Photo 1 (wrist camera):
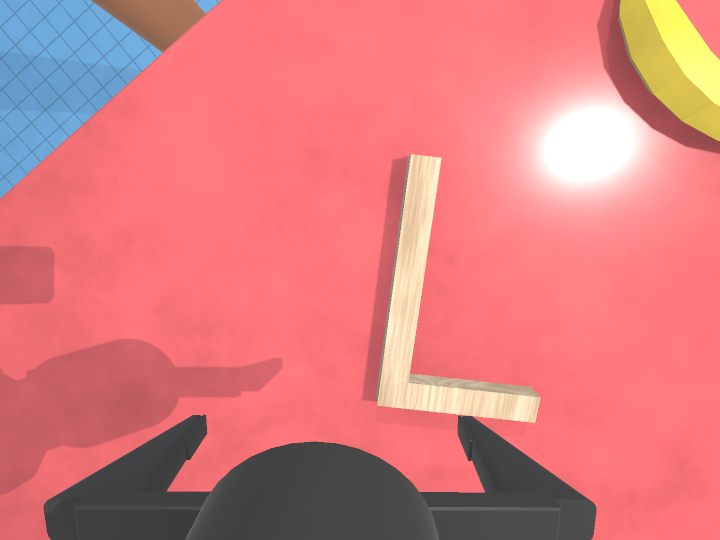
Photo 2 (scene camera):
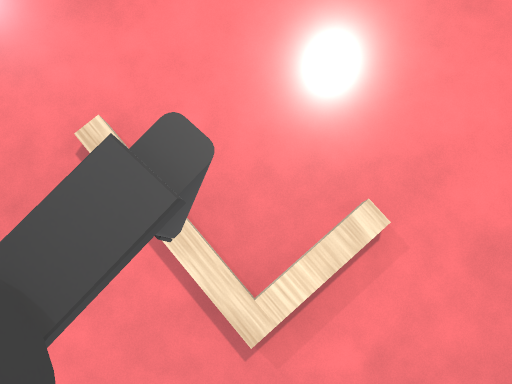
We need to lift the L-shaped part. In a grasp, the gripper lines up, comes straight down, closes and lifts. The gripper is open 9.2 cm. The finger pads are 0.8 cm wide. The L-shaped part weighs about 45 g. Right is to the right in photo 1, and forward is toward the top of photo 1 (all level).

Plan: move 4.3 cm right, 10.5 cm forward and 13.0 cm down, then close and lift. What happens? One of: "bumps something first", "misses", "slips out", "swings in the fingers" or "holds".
holds

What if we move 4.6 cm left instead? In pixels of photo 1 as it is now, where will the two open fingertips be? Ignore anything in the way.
(82, 423) and (332, 424)

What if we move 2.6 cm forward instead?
(202, 357) and (460, 358)

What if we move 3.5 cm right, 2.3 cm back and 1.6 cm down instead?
(308, 453) and (529, 454)

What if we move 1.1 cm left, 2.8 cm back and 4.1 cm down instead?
(219, 430) and (411, 430)
